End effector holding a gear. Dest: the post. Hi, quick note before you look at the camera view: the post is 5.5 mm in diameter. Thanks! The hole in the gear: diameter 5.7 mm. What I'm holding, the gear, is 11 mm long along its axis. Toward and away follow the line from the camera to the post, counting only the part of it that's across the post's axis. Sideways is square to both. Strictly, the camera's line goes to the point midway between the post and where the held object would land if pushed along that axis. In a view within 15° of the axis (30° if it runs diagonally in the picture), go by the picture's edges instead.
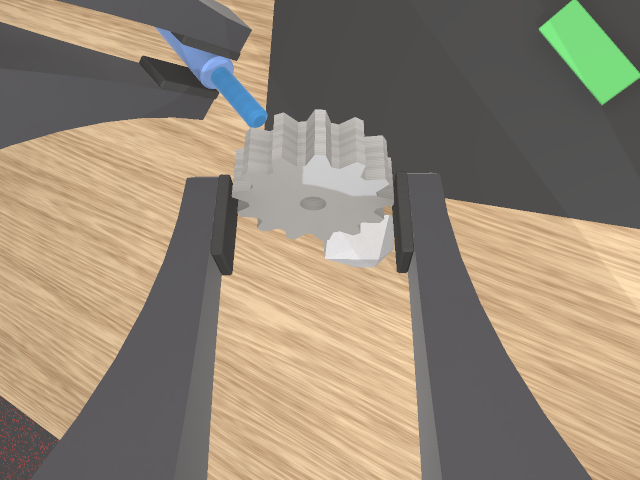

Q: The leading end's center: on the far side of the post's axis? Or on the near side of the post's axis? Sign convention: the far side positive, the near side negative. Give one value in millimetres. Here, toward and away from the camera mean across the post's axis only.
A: +2.0
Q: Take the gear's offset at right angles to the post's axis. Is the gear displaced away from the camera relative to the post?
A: Yes
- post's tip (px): (259, 121)
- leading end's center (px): (313, 161)
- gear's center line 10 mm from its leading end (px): (313, 199)
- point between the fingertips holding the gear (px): (313, 186)
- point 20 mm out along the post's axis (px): (306, 174)
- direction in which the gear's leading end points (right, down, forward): [0.00, -0.88, 0.48]
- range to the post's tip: 12.7 cm
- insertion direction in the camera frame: [-0.57, -0.68, 0.45]
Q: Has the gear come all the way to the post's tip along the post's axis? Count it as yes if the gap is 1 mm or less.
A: no
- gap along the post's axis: 17.4 mm
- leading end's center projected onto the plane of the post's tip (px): (272, 116)
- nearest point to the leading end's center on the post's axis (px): (300, 167)
